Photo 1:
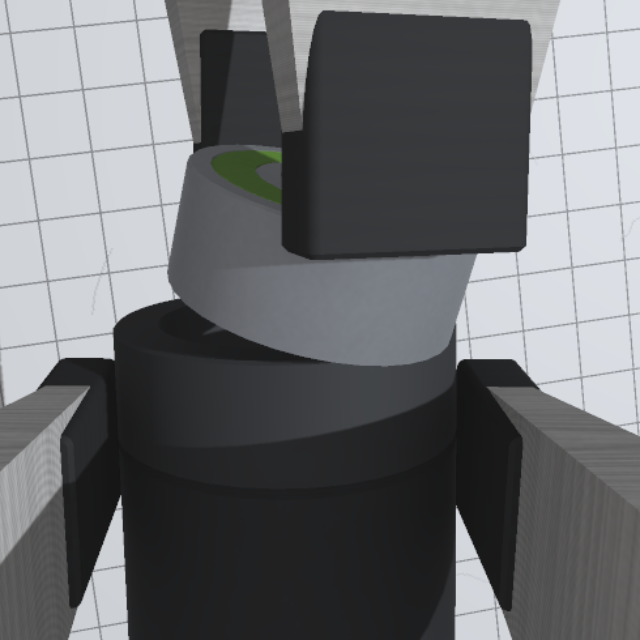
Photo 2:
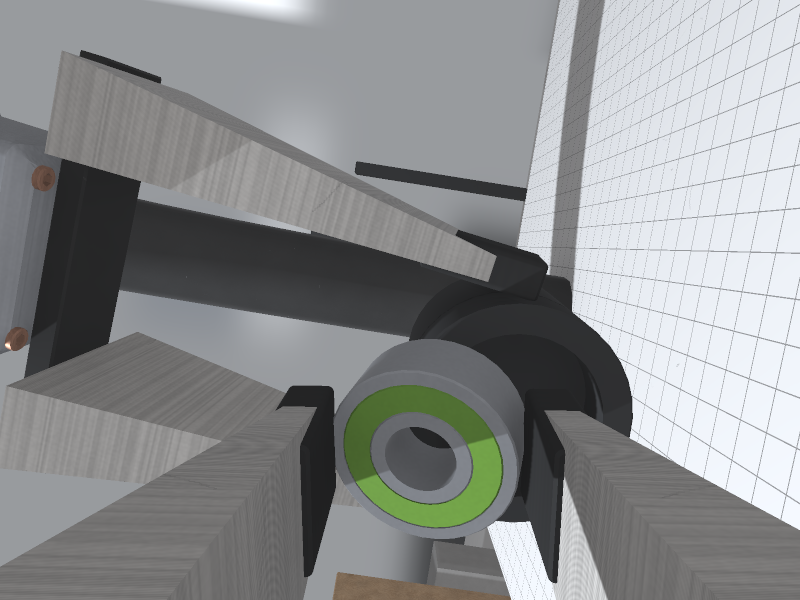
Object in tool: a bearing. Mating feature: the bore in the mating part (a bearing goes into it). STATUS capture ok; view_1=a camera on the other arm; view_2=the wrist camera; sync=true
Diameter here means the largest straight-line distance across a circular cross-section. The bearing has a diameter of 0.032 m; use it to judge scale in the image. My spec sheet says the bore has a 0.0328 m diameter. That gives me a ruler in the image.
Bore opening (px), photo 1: (283, 317)
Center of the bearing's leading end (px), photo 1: (309, 294)
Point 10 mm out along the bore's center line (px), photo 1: (281, 241)
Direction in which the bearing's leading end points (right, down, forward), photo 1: [-0.20, 0.93, 0.31]
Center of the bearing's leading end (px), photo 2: (438, 419)
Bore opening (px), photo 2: (516, 417)
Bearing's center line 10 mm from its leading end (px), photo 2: (424, 450)
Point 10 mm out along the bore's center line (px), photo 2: (524, 438)
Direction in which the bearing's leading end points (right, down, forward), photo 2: [0.29, -0.33, 0.90]
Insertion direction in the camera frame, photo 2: [0.04, -0.18, 0.98]
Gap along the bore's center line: 6 mm
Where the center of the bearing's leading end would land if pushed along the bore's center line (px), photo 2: (437, 408)
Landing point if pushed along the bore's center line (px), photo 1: (310, 344)
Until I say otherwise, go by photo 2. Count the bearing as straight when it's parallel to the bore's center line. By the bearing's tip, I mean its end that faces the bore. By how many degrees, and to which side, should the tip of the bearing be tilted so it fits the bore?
17° to the left
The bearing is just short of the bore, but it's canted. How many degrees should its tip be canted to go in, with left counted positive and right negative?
+17°
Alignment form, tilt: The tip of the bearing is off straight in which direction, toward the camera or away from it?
The tip is off straight by 6° toward the camera.
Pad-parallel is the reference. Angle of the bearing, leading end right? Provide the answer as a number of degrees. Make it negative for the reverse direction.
15
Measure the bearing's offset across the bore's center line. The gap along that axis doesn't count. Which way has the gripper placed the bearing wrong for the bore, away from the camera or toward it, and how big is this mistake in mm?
Toward the camera, 5 mm.
